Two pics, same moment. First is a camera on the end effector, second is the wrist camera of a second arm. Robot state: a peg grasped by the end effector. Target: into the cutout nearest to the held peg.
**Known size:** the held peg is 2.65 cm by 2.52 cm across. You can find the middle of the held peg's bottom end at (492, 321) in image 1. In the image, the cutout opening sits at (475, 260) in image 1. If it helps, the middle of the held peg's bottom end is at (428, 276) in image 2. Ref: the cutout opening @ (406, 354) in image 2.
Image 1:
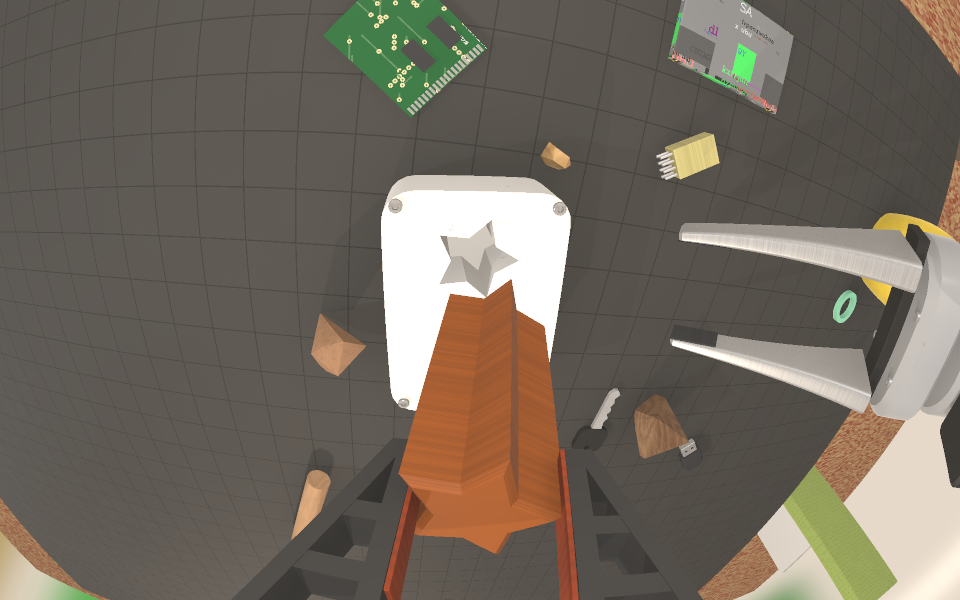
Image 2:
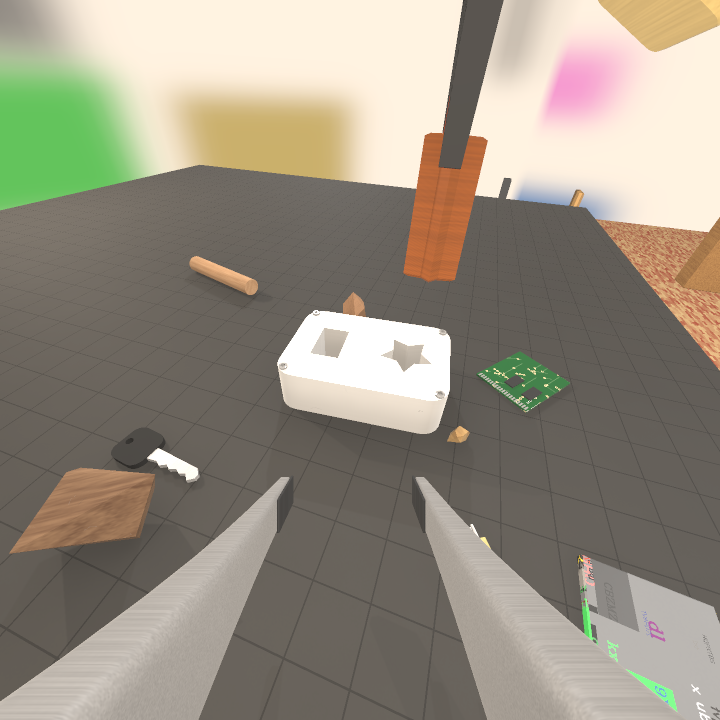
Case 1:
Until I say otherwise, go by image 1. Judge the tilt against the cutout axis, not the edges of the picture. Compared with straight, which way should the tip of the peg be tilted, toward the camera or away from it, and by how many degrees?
Toward the camera, 4°
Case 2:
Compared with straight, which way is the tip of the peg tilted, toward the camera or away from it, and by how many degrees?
Away from the camera, 4°
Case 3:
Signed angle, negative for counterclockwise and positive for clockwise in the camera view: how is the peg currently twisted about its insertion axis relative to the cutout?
-2°
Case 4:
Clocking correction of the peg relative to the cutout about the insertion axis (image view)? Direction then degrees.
CW 2 deg
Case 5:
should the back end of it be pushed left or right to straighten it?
right
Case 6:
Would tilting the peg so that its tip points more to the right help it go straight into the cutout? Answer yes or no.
no
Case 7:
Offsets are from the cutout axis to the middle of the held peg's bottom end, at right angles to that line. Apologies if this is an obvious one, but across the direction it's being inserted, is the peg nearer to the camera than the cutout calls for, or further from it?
nearer
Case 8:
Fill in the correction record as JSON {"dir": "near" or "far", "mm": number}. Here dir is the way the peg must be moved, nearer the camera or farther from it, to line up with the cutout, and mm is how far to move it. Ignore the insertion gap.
{"dir": "far", "mm": 4.7}
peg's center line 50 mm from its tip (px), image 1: (480, 464)
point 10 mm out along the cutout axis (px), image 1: (478, 270)
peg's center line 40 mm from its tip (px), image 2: (444, 191)
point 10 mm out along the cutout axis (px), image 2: (408, 342)
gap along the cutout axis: 5.29 cm
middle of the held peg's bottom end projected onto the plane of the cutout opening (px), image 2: (413, 353)
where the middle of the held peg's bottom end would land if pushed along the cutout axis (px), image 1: (471, 249)
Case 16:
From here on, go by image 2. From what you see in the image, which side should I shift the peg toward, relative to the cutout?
The left
